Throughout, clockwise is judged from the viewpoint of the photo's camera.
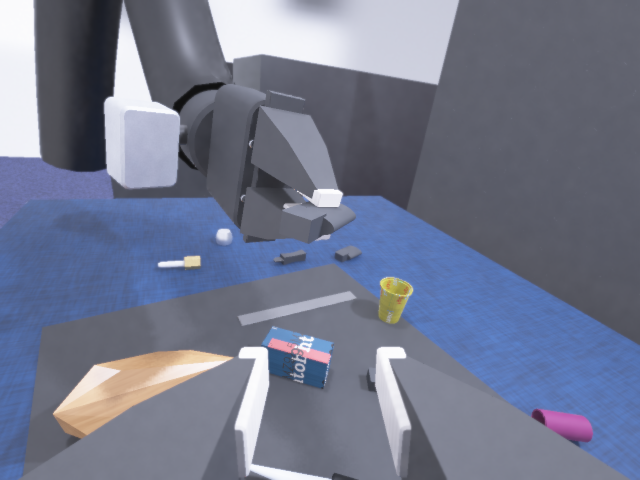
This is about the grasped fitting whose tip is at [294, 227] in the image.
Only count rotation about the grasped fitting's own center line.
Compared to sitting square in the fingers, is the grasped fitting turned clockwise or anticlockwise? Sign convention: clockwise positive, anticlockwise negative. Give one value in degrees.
-5
